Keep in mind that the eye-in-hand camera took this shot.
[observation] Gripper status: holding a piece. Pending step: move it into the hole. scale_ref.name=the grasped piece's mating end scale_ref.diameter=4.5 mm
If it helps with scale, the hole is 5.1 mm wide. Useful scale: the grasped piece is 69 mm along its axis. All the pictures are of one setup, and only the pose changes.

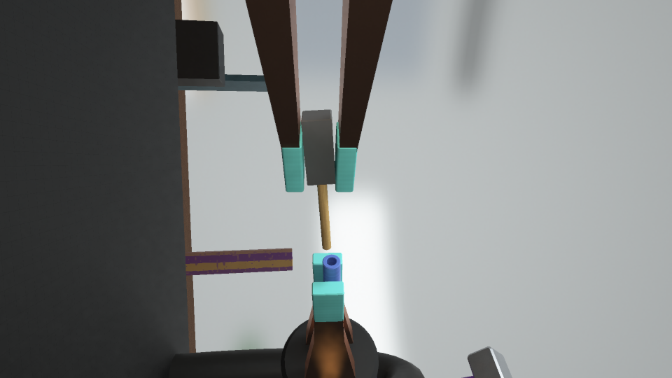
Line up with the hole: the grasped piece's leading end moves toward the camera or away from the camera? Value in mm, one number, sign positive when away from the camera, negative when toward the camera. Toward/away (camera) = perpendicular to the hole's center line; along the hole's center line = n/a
-3.9
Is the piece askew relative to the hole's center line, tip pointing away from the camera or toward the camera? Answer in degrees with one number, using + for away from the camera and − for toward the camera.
-12

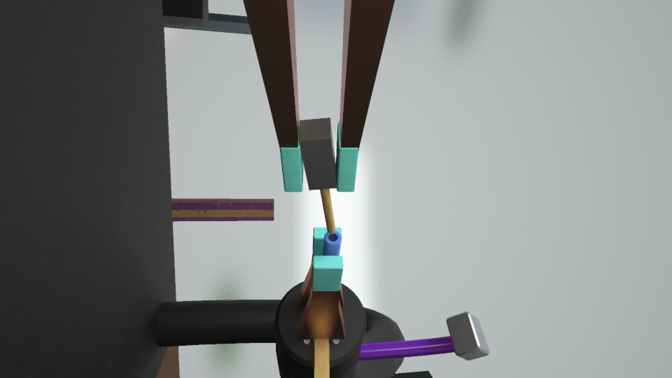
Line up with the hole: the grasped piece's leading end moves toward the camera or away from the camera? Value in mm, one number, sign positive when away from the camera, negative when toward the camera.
-2.8

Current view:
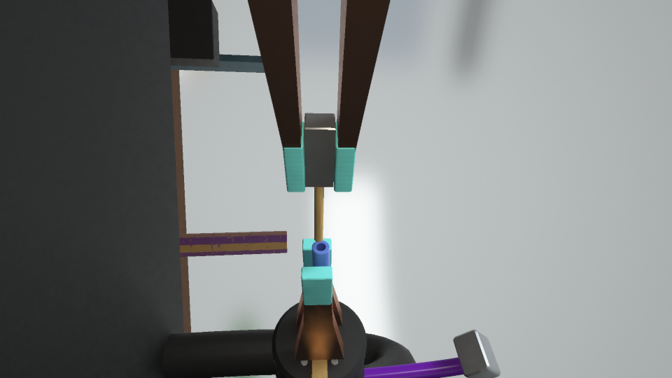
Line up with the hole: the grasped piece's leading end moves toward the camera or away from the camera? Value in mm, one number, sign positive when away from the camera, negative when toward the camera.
-2.4
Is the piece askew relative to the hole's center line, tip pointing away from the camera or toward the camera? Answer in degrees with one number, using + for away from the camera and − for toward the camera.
-4

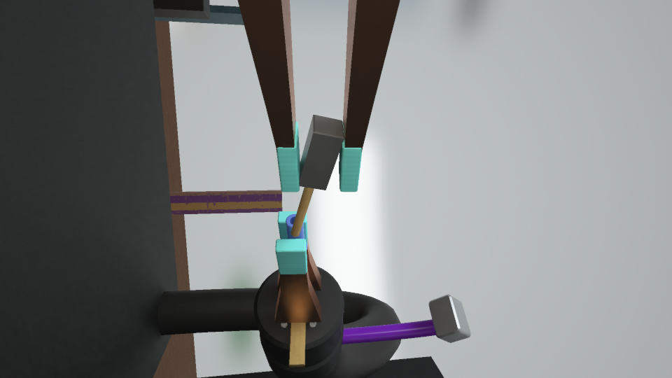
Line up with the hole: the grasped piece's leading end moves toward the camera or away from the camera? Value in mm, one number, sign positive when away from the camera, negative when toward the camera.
8.7
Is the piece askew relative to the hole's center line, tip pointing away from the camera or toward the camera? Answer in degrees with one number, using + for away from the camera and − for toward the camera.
-5

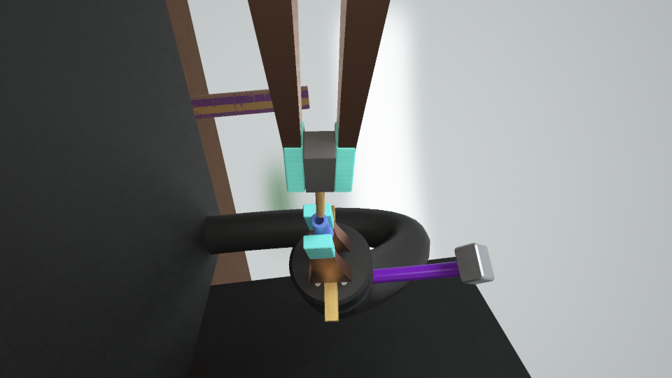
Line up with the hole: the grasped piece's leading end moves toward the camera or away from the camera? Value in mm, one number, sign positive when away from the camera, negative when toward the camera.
-2.1
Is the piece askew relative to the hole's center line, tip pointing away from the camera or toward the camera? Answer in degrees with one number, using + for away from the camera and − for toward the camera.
-2

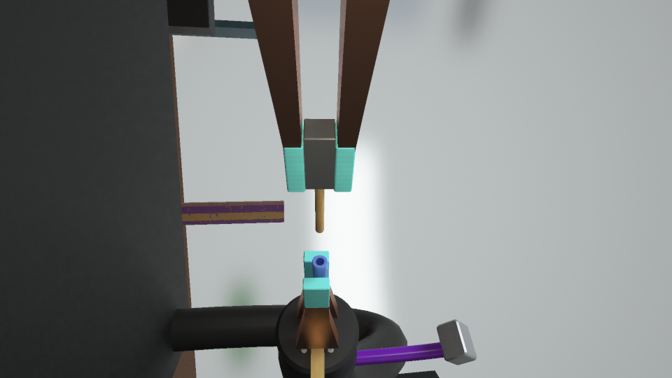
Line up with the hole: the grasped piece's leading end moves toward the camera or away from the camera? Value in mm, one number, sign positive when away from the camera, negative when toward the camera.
0.0
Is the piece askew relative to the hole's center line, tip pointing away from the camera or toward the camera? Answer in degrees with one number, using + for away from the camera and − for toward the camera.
0

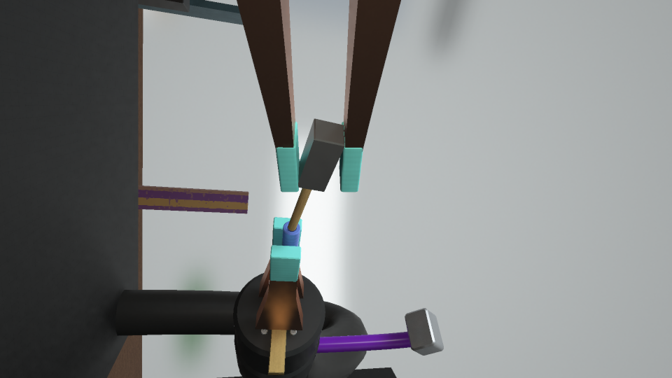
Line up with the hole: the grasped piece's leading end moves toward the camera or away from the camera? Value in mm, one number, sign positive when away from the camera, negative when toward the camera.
1.7
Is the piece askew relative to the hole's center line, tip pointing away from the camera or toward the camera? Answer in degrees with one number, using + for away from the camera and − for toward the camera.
0

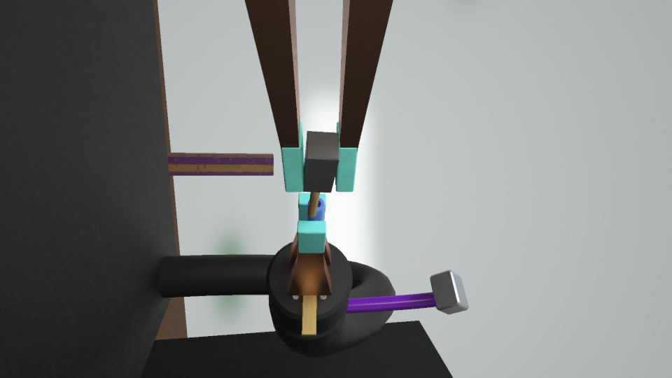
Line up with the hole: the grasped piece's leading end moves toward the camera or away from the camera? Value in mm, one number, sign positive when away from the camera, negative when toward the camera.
6.6
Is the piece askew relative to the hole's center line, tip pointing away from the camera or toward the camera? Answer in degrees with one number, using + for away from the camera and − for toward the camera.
8
